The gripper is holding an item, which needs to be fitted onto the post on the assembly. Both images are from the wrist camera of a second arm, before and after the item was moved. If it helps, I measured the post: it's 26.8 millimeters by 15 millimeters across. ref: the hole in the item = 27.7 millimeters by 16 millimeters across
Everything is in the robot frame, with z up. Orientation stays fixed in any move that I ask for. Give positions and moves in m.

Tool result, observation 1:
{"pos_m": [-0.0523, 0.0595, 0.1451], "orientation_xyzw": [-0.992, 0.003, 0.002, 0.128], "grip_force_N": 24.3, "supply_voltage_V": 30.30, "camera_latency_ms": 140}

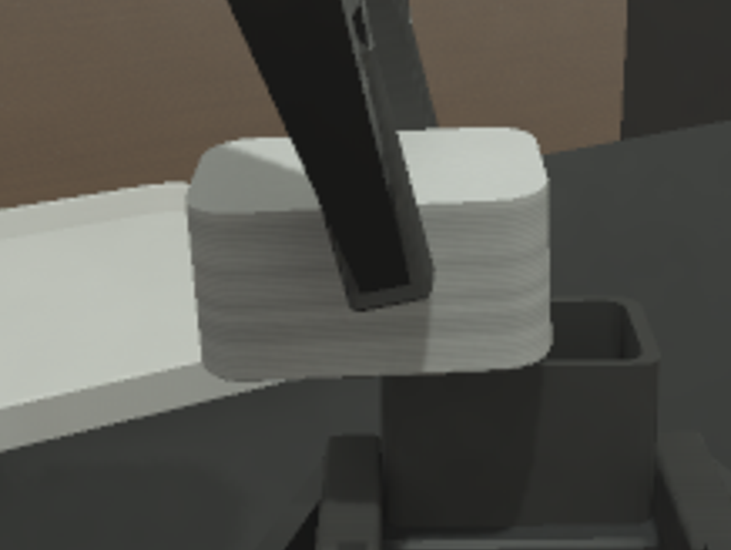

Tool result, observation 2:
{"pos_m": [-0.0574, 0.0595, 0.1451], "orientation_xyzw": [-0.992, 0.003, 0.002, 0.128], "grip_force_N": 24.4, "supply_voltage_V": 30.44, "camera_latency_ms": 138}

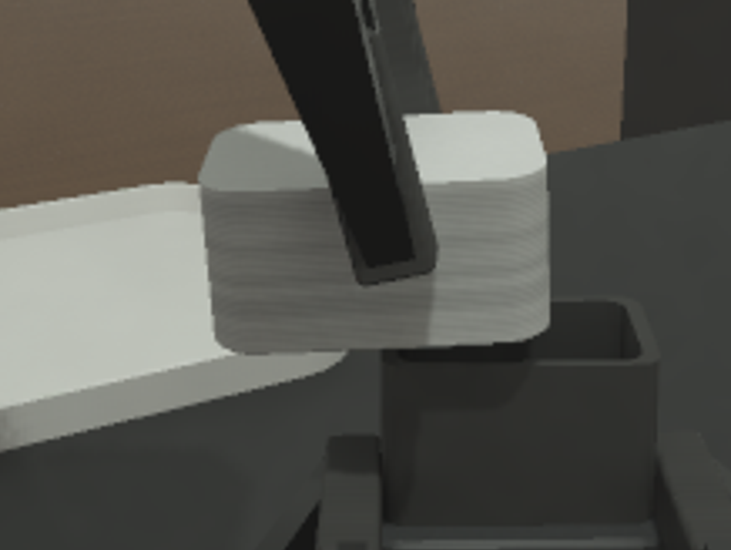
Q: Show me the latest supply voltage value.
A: 30.44 V
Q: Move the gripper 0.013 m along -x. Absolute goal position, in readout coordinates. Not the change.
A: [-0.0704, 0.0595, 0.1451]
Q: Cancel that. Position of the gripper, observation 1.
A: [-0.0523, 0.0595, 0.1451]
